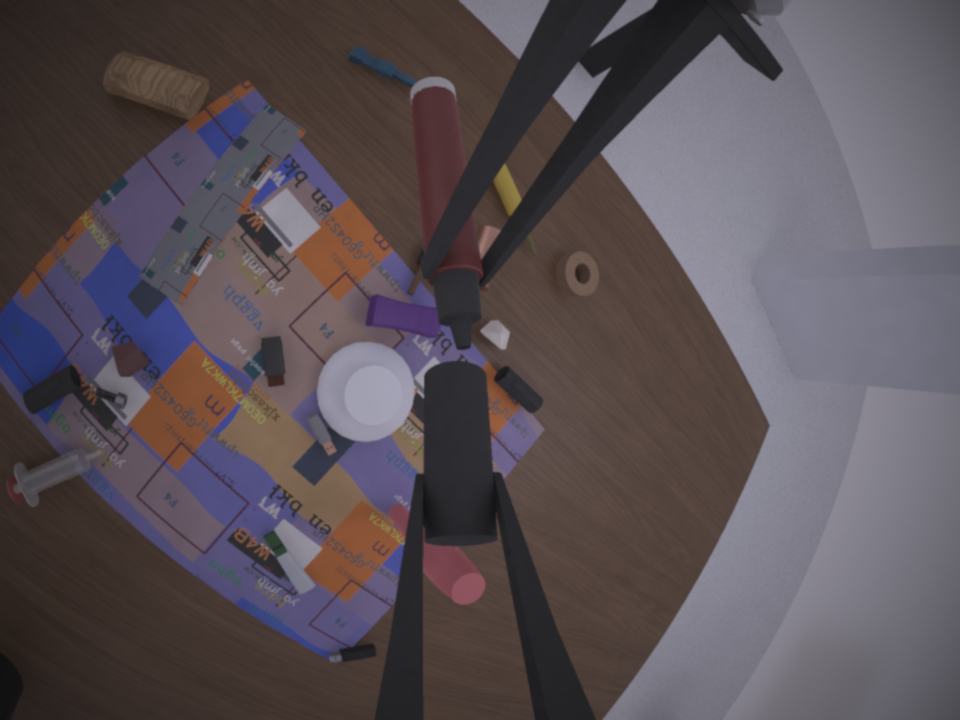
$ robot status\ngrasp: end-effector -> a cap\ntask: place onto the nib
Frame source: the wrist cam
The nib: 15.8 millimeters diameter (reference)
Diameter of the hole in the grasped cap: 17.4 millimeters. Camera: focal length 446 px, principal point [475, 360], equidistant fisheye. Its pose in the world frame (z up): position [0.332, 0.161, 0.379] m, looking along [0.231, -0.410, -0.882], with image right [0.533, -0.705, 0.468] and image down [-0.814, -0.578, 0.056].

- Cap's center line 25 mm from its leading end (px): [457, 449]
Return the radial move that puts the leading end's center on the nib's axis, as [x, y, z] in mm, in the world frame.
[2.4, -0.3, 5.2]
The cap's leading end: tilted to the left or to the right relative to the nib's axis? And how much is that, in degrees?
4.3° right
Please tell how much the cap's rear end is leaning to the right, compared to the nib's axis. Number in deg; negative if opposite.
-4.3
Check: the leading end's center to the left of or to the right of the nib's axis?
Left
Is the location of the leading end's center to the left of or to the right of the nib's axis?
Left
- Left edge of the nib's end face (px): [456, 348]
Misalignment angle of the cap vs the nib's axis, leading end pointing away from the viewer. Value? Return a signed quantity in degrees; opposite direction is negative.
18.3
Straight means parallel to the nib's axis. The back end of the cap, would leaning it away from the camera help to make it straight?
Yes
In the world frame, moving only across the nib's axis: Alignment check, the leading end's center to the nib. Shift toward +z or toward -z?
+z
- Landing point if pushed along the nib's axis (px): [452, 352]
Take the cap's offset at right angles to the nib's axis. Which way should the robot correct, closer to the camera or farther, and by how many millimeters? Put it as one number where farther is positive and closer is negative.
-4.2 mm
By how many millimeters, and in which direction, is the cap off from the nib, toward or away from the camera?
4.2 mm away from the camera
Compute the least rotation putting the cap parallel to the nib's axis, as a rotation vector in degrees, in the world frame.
[12, -9, 11]
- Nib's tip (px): [463, 347]
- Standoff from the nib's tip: 8.2 mm
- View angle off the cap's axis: 60.0°
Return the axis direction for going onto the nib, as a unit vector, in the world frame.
[0.77, 0.55, -0.32]
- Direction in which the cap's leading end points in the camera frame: [-0.05, -0.85, 0.53]
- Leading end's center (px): [455, 377]
